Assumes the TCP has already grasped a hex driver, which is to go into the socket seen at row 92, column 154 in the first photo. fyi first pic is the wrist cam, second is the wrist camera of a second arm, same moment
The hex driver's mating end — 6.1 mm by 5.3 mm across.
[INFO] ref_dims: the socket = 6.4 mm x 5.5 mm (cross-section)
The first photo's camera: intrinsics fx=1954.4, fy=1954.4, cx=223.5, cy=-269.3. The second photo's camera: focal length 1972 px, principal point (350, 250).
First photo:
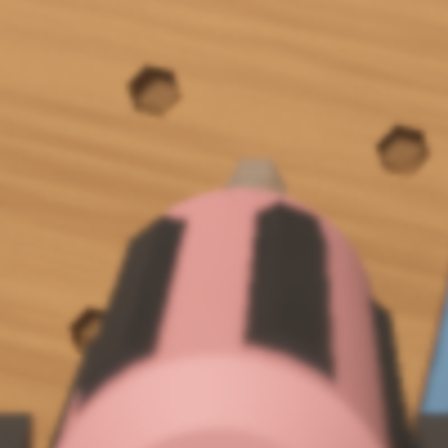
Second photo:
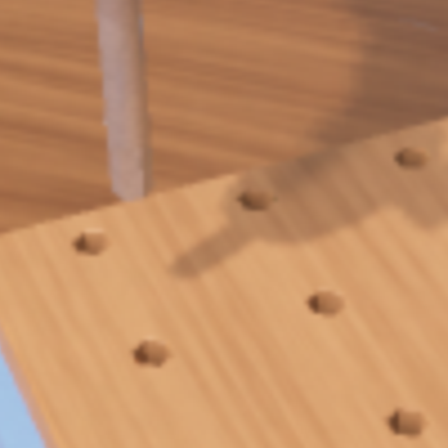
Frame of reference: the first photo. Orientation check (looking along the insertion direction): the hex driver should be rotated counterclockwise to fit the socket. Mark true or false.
False
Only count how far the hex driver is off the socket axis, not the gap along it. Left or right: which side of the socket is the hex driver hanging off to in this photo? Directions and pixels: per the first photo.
right
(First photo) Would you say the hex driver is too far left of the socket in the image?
No
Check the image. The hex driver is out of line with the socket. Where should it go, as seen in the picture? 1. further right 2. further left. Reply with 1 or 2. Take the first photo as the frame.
2
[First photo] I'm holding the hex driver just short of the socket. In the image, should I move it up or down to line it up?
up
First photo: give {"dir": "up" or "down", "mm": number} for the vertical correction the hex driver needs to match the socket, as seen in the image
{"dir": "up", "mm": 6}
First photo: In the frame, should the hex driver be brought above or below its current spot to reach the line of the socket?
Above
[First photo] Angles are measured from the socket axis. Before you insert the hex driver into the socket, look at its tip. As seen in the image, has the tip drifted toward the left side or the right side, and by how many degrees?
The right side, 2 degrees
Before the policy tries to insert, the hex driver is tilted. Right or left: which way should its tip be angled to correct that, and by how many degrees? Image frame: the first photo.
Left, 2 degrees
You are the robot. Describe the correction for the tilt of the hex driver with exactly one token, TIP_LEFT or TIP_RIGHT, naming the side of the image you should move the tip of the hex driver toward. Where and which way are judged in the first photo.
TIP_LEFT
